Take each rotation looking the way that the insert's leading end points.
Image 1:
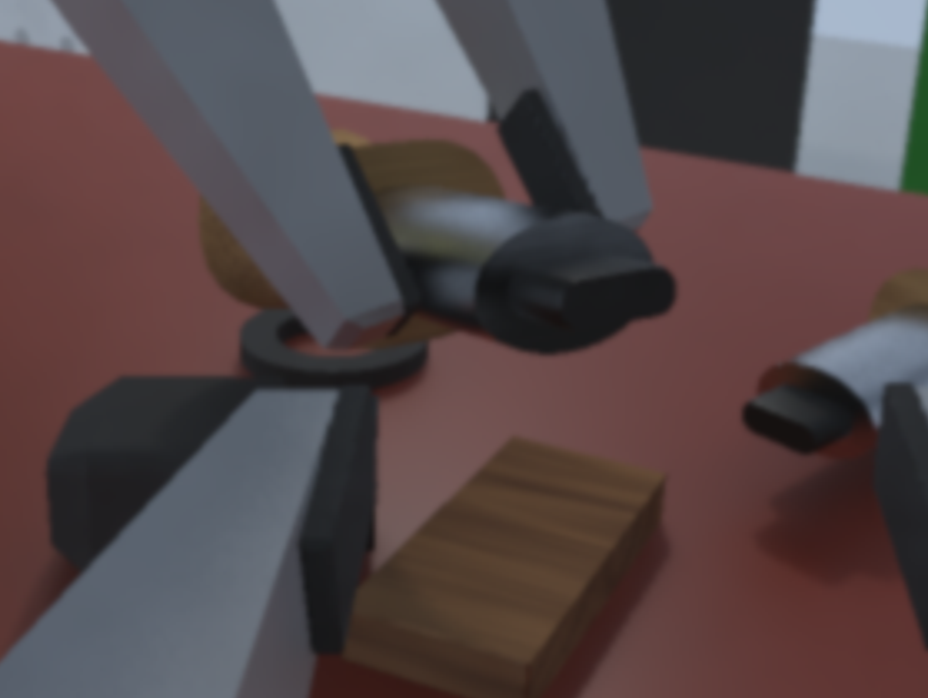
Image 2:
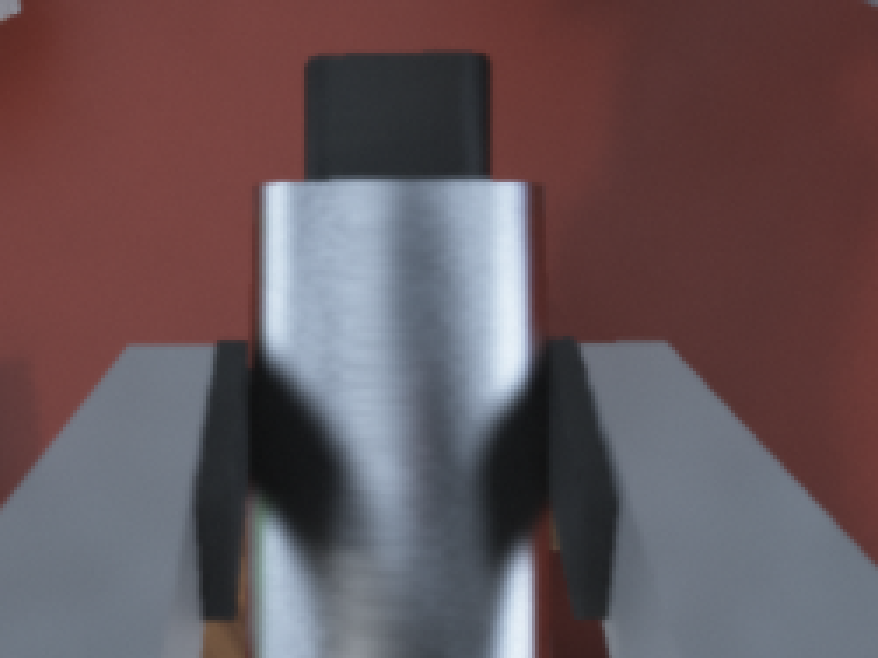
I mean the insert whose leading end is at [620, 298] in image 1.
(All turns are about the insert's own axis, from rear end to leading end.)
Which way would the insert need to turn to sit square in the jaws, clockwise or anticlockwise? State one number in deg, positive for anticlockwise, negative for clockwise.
-10.2
